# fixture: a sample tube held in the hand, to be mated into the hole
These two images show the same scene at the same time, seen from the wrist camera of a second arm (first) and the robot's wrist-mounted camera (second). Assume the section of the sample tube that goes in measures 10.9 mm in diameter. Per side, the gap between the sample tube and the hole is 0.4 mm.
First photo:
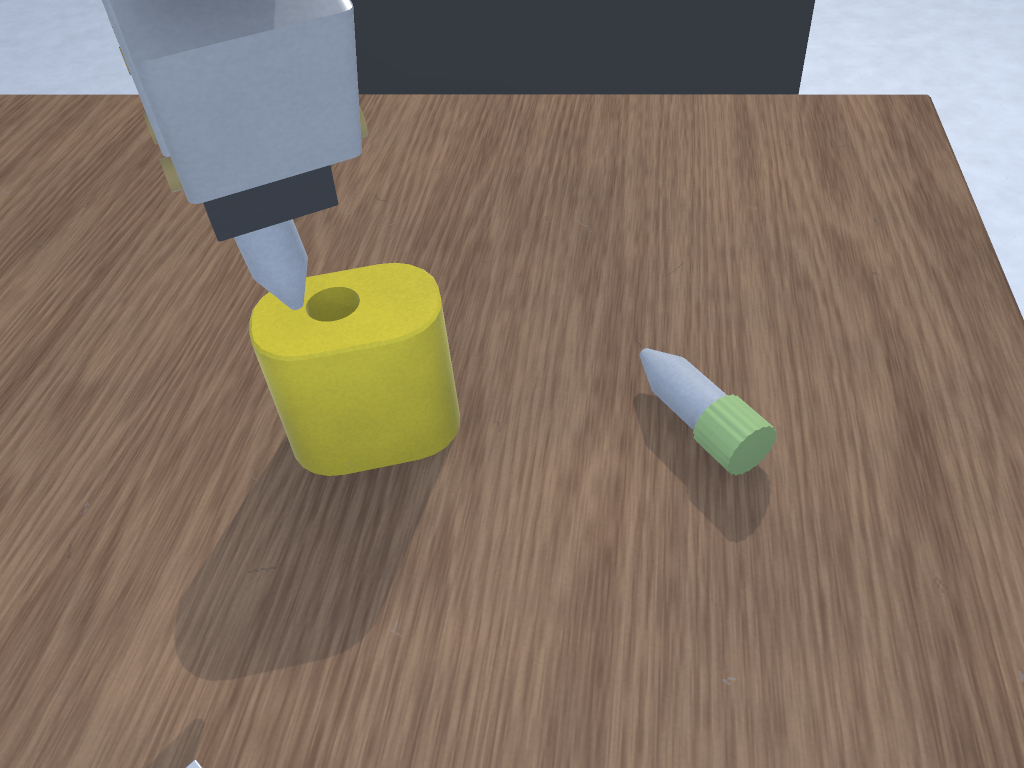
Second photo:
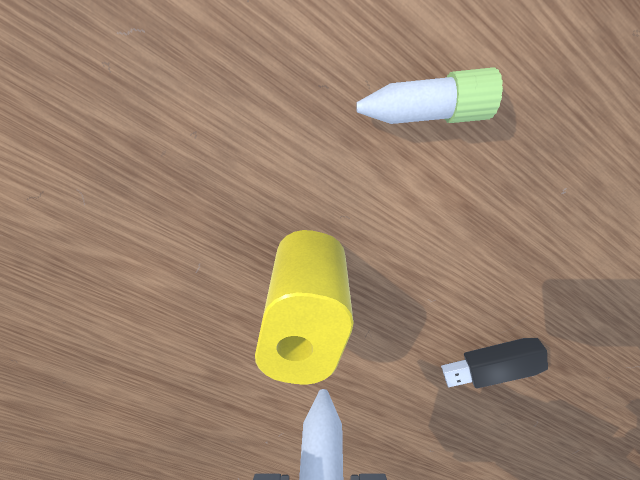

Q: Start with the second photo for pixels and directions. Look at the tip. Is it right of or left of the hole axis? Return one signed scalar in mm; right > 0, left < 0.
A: 9.4

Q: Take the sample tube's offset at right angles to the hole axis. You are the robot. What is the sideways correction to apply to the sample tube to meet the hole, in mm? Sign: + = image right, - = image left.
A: -9.4 mm

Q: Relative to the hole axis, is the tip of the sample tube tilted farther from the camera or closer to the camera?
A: closer

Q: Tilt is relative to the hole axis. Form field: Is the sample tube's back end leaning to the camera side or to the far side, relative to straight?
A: The back end leans 5° to the far side.

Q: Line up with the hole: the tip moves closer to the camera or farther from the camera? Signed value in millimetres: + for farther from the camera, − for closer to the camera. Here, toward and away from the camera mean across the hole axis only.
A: -7.7

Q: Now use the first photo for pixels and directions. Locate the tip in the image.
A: (296, 305)

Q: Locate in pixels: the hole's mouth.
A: (332, 303)

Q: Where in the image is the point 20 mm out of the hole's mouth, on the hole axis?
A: (310, 225)

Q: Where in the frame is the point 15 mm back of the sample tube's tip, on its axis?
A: (270, 243)

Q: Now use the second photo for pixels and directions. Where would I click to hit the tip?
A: (323, 391)

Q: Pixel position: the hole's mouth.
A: (294, 348)

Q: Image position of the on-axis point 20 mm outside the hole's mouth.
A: (289, 409)

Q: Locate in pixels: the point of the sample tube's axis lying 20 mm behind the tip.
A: (321, 466)

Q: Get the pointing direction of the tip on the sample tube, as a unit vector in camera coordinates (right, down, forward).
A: [0.03, -0.58, 0.81]

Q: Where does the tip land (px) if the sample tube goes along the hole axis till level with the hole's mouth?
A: (323, 365)

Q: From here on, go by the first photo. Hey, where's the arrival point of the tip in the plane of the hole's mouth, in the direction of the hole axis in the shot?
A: (308, 341)

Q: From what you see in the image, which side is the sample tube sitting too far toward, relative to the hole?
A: The left

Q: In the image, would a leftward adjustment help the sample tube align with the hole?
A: No
